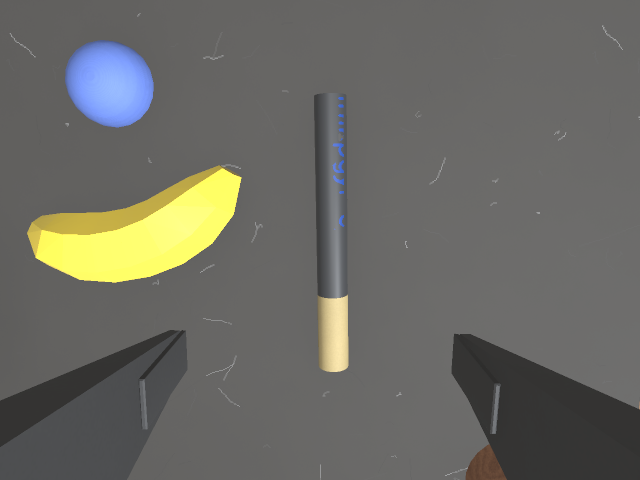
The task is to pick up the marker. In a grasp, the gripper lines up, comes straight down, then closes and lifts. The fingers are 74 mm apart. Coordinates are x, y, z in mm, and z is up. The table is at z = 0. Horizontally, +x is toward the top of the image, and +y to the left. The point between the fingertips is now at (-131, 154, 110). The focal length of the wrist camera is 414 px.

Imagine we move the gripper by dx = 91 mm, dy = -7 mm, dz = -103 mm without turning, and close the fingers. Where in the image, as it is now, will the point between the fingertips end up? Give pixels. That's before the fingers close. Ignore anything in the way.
(334, 86)

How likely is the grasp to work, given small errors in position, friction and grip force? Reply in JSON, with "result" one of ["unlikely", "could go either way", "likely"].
{"result": "could go either way"}
